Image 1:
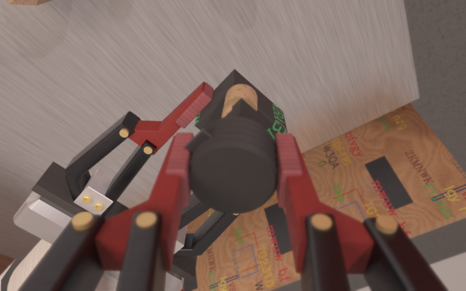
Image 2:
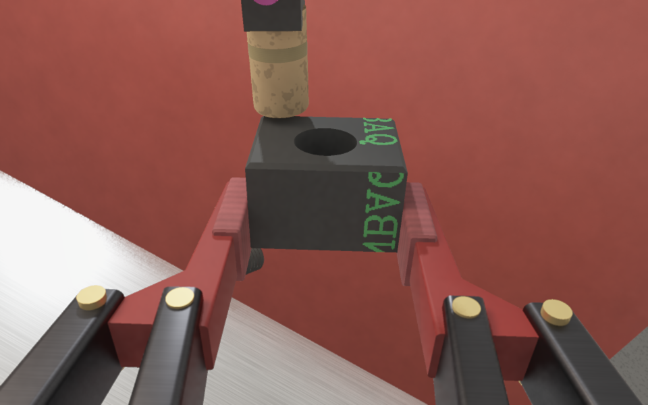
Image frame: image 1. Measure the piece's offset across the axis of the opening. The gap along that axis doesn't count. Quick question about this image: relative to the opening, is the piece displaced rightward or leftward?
It's displaced rightward.
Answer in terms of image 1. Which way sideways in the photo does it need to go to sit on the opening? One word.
left
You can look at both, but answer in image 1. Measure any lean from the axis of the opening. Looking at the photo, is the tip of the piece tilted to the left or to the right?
To the right.
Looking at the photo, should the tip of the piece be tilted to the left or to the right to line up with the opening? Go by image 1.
To the left.
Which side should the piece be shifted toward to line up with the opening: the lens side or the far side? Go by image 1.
the far side
